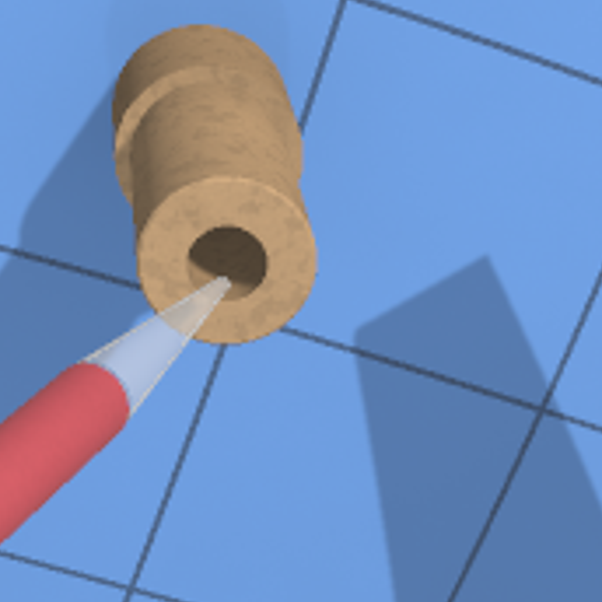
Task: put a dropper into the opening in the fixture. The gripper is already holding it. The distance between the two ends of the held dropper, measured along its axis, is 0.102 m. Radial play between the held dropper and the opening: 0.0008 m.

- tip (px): [223, 282]
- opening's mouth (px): [227, 263]
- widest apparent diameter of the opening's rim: 81 px
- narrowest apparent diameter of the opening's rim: 75 px
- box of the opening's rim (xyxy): [186, 226, 267, 301]
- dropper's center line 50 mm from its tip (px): [9, 474]
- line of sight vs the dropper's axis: 29°
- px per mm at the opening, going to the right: 9.0
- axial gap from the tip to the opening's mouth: 4 mm
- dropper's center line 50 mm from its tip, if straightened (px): [257, 530]
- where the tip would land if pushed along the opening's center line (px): [221, 266]

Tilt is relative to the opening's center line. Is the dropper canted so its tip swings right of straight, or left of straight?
Right

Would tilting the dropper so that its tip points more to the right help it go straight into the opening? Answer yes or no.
no
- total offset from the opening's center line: 1 mm
